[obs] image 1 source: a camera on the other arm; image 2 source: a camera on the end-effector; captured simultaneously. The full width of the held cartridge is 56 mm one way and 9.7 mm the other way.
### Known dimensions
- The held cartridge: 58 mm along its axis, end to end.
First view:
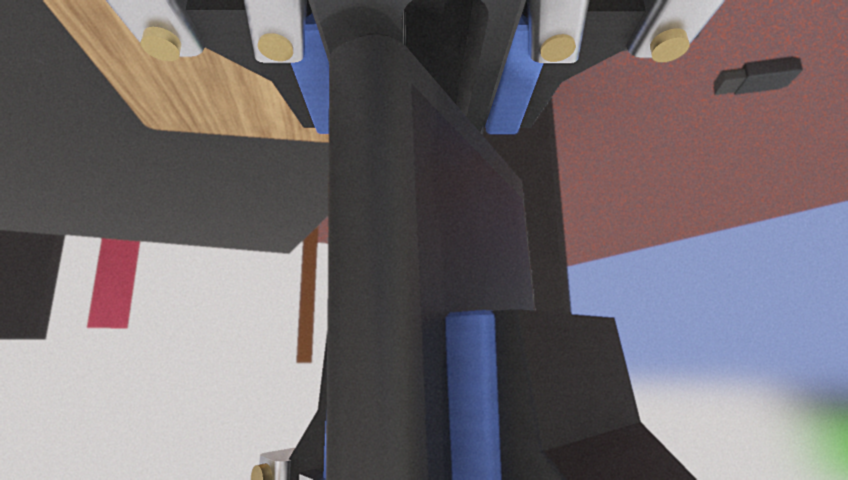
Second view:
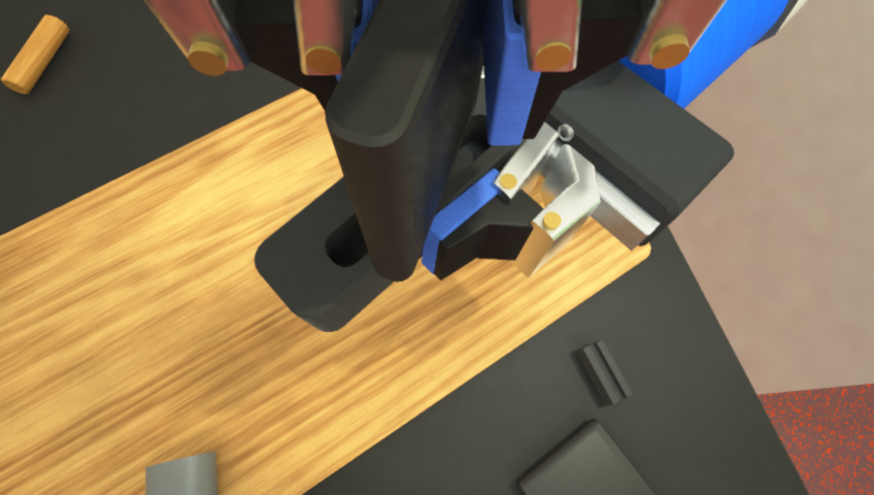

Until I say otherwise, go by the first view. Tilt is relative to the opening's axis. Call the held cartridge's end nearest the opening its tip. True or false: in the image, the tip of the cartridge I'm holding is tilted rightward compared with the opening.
False

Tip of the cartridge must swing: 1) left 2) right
2

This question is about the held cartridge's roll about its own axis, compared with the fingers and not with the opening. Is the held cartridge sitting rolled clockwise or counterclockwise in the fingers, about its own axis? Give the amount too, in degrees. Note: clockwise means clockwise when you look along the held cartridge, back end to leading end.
clockwise, 19 deg

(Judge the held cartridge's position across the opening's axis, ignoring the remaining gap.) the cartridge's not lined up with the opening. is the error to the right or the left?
to the right

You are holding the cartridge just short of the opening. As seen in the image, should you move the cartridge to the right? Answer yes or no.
No

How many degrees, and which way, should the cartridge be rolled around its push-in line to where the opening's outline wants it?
28° clockwise.

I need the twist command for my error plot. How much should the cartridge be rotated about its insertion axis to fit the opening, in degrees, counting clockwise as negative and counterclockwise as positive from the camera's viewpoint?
-28°

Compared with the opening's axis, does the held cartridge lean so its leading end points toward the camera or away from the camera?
away

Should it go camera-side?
No.

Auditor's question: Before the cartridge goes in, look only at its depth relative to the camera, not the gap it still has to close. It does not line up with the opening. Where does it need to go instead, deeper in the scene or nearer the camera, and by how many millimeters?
Deeper in the scene, 2.4 mm
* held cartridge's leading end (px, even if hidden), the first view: [452, 135]
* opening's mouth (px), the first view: [436, 115]
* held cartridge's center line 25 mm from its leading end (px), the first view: [462, 287]
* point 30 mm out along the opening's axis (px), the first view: [439, 290]
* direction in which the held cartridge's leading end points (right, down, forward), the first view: [-0.04, -0.97, 0.25]
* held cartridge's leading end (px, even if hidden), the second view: [428, 176]
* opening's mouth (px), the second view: [416, 186]
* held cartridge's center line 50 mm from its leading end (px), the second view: [433, 11]
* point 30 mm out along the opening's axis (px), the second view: [405, 116]
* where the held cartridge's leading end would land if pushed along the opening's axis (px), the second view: [429, 186]
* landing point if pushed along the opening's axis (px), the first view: [451, 107]
